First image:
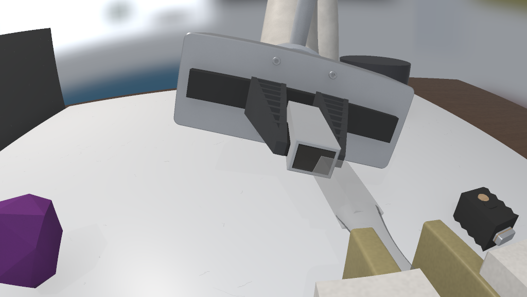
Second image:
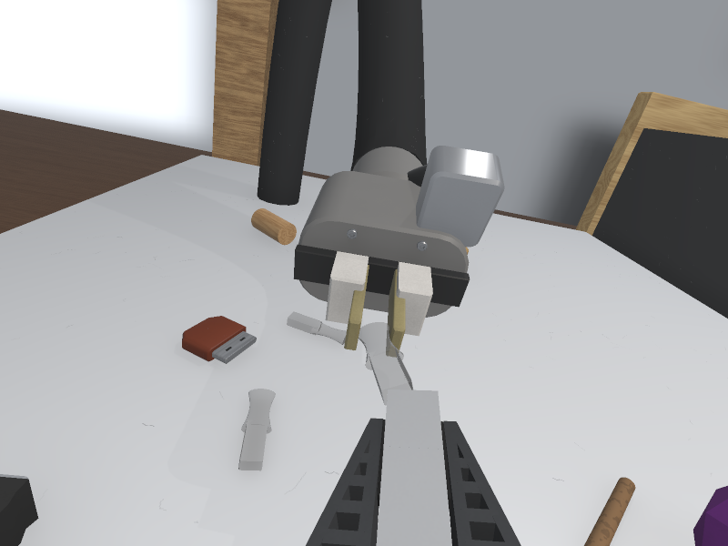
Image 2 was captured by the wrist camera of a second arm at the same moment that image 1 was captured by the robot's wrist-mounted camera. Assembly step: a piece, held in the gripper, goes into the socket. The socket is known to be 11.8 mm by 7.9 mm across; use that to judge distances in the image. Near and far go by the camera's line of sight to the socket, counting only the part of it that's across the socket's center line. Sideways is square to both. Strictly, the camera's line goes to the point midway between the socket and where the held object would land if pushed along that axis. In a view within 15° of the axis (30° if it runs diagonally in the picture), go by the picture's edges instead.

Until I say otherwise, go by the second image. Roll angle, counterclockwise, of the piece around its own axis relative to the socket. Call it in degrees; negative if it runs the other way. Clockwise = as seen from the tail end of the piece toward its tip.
-8

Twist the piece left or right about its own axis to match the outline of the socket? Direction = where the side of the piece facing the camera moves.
Right

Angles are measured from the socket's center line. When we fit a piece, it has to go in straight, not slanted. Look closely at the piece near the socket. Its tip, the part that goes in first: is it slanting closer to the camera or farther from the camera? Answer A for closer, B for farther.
A

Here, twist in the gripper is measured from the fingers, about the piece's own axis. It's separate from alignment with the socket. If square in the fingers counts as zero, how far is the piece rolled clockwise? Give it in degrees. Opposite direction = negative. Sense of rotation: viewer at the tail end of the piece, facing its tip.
22

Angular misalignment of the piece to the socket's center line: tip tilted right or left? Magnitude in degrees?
16° right

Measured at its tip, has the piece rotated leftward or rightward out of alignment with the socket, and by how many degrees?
Rightward, 16°

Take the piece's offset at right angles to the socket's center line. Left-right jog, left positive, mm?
-4.6 mm
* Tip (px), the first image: (329, 166)
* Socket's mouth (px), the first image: (314, 160)
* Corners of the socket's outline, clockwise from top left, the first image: (299, 145), (334, 152), (327, 174), (293, 167)
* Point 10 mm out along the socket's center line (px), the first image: (318, 175)
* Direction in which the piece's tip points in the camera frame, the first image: [-0.20, -0.54, 0.81]
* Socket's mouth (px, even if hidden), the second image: (412, 403)
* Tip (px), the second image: (398, 393)
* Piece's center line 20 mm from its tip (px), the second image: (384, 361)
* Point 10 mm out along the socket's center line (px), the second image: (412, 381)
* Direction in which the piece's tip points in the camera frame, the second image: [0.17, 0.31, -0.94]
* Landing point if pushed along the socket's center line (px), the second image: (398, 401)
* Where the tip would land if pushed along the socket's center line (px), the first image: (327, 161)

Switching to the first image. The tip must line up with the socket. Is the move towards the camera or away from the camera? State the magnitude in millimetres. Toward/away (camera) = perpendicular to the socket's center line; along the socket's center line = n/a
2.2 mm towards

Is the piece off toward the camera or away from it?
away
